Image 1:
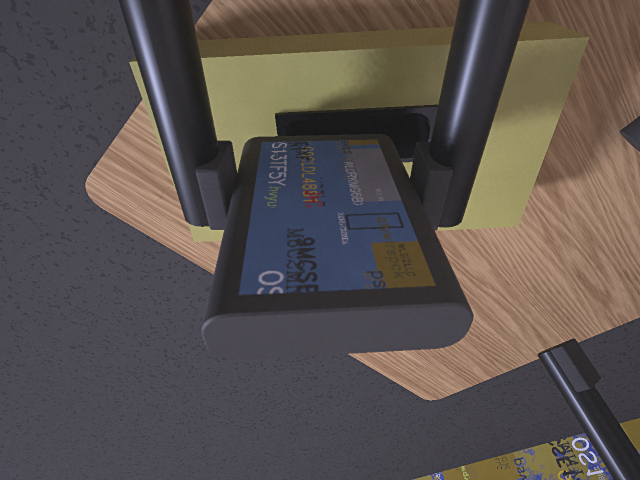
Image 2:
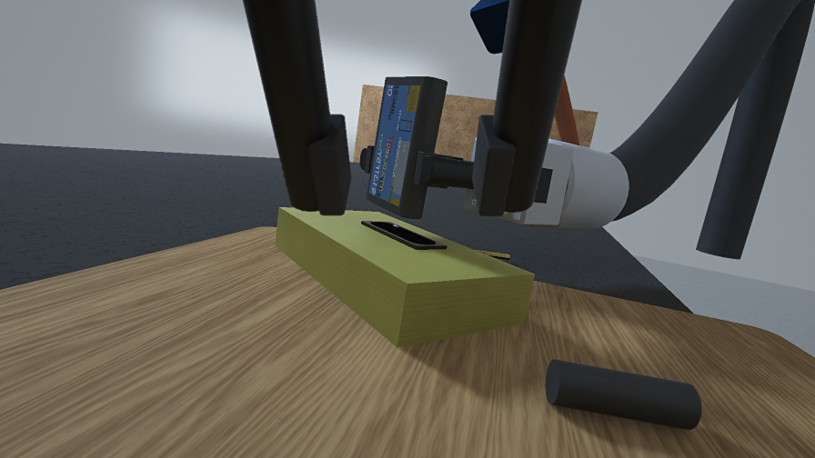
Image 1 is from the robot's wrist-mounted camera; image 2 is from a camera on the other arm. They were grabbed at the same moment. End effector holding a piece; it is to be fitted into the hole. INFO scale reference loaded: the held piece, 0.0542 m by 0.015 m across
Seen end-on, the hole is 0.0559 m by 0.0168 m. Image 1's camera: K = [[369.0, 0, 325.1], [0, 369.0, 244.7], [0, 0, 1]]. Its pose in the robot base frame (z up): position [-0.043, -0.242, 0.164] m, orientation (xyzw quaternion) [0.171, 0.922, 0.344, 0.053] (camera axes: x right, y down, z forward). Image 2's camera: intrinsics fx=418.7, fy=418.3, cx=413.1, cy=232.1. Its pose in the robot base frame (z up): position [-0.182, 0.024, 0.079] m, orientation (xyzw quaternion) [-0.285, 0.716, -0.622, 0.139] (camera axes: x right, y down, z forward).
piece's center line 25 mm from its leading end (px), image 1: [323, 191]

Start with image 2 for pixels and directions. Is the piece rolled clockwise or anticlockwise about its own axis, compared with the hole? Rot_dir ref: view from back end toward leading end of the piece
clockwise

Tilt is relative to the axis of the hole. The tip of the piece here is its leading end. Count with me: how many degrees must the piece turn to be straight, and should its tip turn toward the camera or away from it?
2 degrees, toward the camera.

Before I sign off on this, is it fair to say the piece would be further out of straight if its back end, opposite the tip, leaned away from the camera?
No

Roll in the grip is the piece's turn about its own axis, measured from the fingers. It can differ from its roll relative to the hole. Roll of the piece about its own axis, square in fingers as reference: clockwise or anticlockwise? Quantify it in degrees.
0°
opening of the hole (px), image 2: [401, 232]

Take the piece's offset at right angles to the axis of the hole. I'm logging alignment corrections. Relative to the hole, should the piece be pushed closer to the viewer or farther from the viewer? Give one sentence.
It should be pushed closer to the viewer.

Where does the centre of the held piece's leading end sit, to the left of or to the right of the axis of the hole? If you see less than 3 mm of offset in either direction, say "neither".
left
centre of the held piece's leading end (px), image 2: [392, 207]
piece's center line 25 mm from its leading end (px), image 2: [398, 168]
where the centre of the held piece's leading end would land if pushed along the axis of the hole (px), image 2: [389, 226]
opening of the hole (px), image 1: [357, 139]

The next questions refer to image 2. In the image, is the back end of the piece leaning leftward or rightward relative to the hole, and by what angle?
Rightward, 2°

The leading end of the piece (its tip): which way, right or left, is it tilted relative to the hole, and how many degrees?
Left, 2°
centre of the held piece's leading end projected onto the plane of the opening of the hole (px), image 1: [318, 139]
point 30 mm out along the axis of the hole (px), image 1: [365, 179]
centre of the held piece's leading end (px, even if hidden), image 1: [319, 154]
